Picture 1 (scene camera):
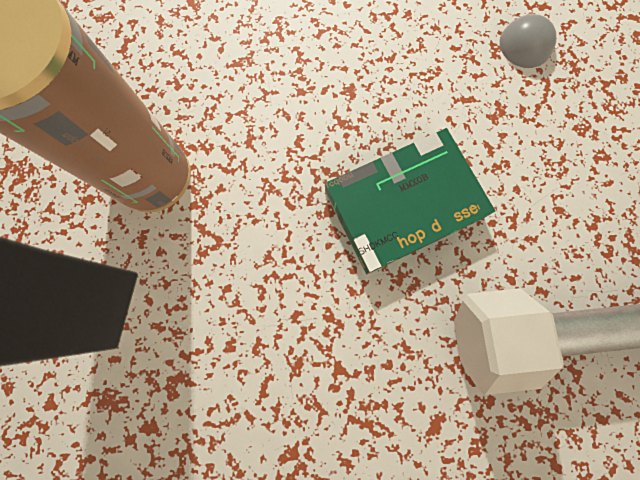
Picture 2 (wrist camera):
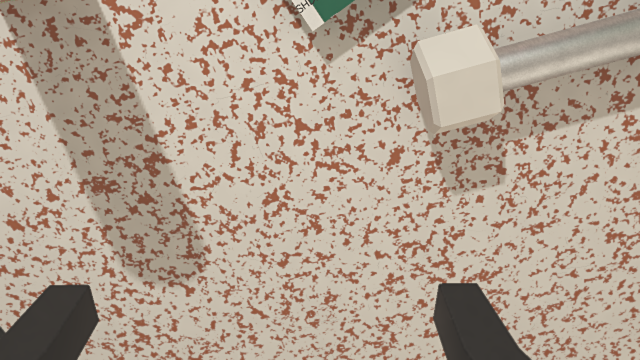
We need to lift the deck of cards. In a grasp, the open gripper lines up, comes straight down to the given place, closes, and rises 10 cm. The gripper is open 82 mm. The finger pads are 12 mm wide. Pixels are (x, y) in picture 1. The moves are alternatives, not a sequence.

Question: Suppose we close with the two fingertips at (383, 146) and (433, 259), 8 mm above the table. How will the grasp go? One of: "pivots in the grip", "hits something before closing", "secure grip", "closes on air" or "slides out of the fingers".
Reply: secure grip

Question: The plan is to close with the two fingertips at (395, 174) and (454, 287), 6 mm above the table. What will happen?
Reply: A finger hits the dumbbell on the way in.

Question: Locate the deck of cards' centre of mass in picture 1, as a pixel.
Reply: (406, 200)

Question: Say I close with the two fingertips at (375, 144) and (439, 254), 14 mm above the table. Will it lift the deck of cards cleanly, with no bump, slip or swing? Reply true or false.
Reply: true

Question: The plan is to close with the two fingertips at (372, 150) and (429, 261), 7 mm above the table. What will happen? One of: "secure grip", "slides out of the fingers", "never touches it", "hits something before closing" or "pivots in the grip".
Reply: secure grip

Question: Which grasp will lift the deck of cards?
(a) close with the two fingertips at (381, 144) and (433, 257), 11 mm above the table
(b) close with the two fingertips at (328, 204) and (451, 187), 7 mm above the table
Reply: (a)
